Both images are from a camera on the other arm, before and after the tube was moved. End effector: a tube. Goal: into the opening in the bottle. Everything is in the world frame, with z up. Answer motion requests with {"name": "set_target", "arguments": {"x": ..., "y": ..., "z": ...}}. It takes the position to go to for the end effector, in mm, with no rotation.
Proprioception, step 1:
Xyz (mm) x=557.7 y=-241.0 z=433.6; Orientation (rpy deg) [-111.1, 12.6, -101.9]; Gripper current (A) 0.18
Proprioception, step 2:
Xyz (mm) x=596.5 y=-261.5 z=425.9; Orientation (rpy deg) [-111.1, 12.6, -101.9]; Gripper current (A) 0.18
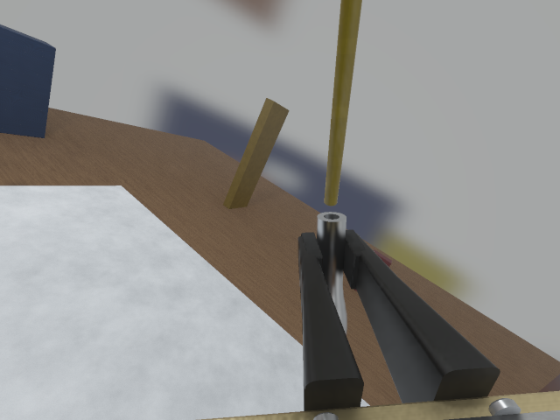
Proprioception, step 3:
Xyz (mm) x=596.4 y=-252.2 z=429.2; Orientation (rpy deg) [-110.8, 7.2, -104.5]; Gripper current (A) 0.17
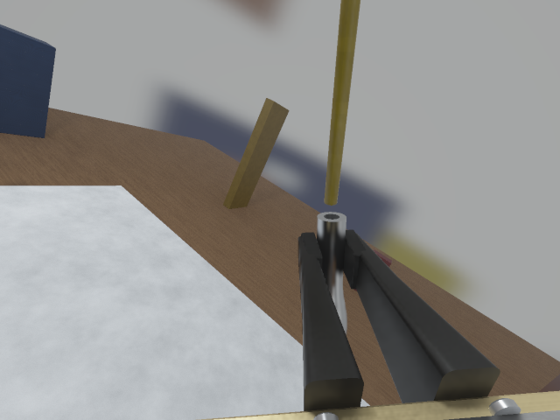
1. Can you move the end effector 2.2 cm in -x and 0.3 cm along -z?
{"name": "set_target", "arguments": {"x": 574.4, "y": -252.2, "z": 426.2}}

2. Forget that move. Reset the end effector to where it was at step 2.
{"name": "set_target", "arguments": {"x": 596.5, "y": -261.5, "z": 425.9}}

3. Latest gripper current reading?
0.17 A
